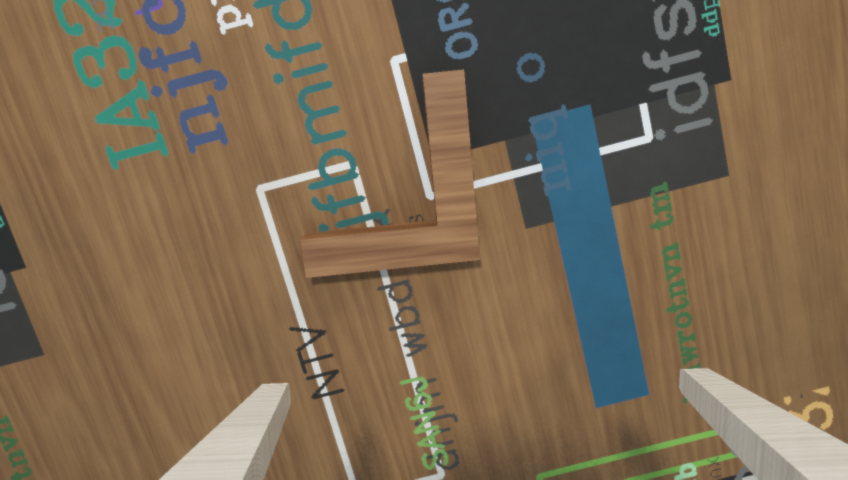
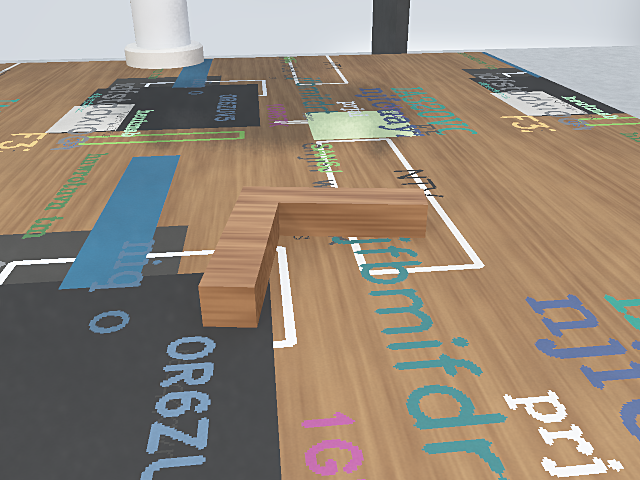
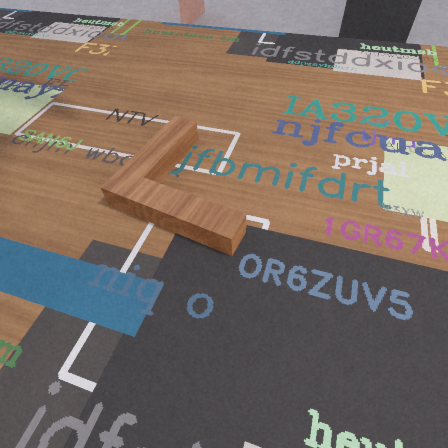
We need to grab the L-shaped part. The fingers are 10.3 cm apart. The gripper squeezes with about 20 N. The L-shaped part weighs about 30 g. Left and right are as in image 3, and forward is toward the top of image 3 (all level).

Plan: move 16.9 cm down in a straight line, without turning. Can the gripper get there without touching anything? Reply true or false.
false
